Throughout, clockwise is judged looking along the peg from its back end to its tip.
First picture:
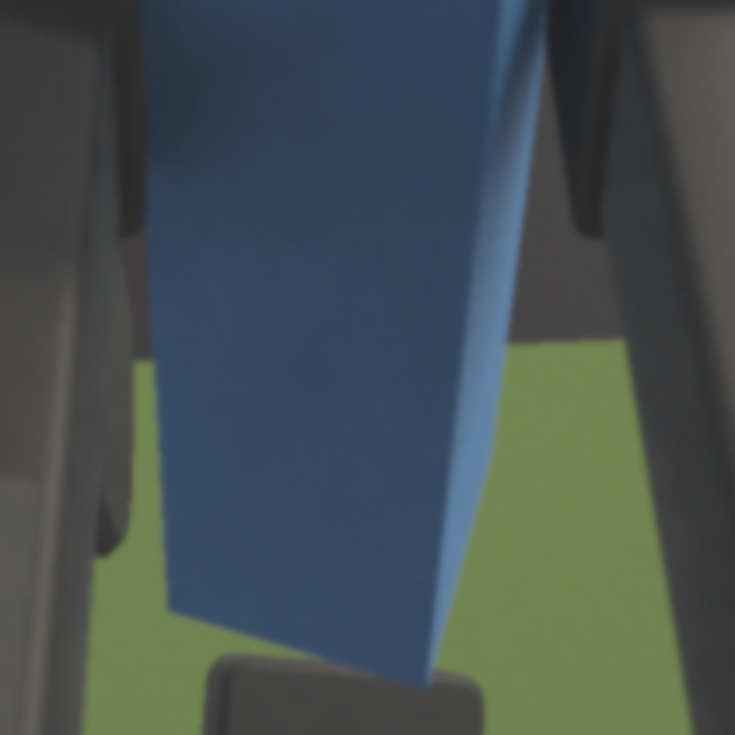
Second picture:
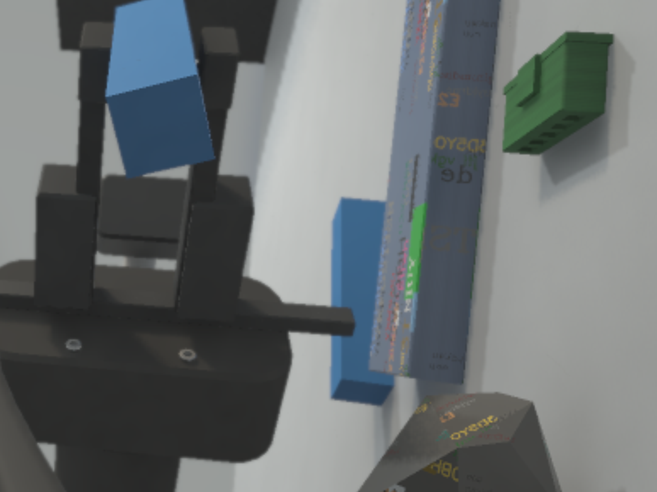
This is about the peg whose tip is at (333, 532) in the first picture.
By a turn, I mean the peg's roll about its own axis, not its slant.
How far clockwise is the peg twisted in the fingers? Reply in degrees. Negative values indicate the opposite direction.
18

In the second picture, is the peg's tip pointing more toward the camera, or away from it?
toward

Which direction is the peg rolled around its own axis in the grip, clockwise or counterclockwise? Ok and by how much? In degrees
18 deg clockwise

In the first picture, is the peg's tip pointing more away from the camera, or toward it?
away
